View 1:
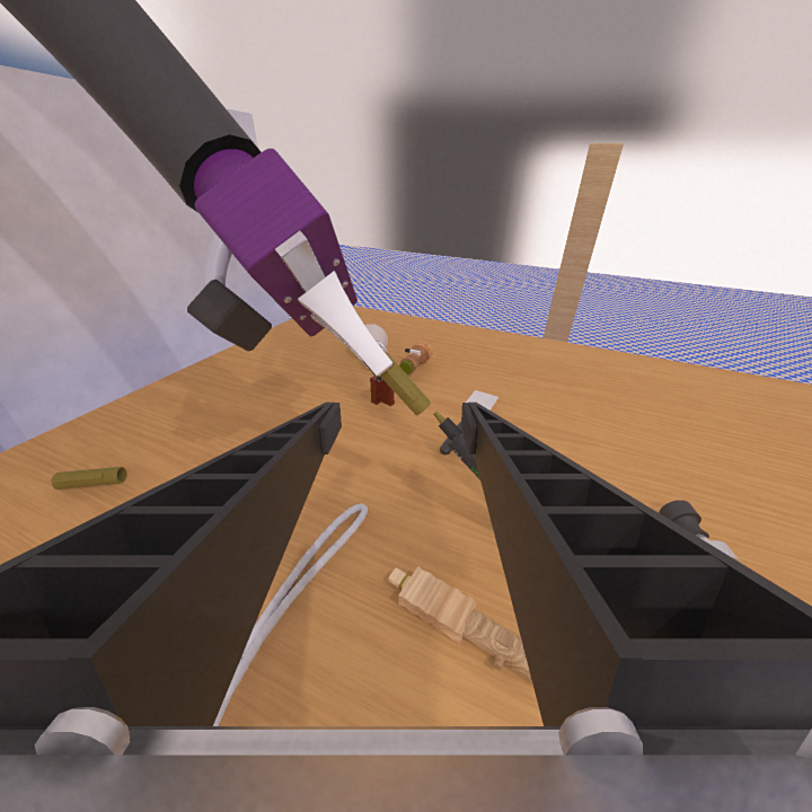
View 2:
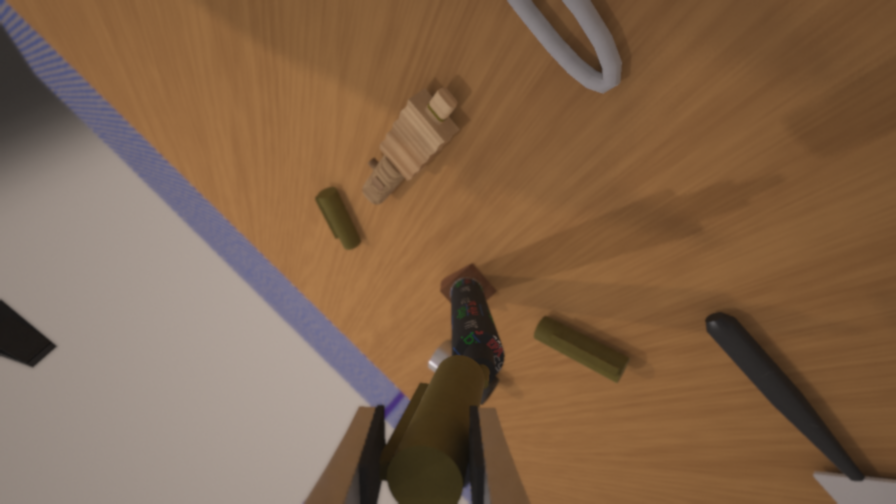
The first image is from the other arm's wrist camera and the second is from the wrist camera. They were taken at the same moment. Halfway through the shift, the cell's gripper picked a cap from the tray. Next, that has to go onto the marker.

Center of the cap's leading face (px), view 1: (423, 408)
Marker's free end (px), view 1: (434, 412)
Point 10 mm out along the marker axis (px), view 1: (425, 402)
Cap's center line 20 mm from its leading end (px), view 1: (404, 387)
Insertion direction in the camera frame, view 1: [0.68, 0.73, -0.02]
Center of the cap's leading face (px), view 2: (459, 378)
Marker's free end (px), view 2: (483, 383)
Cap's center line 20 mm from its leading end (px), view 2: (448, 412)
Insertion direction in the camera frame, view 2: [0.02, -0.15, 0.99]
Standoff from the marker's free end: 7 mm
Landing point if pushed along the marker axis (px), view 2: (459, 368)
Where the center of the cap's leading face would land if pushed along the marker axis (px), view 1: (430, 416)
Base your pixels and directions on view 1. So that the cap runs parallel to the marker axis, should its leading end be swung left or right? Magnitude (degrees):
1.0° right
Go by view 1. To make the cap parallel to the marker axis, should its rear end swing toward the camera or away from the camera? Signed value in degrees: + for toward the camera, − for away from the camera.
-9.3
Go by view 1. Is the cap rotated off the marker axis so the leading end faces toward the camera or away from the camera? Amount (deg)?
9.3° away
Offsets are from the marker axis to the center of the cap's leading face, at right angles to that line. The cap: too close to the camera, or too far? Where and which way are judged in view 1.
Too close
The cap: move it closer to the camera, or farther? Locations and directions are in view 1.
Farther
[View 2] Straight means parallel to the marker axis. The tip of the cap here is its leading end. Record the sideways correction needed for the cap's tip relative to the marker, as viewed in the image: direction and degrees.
Left, 9.3°
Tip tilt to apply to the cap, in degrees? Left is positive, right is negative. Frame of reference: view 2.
+9.3°
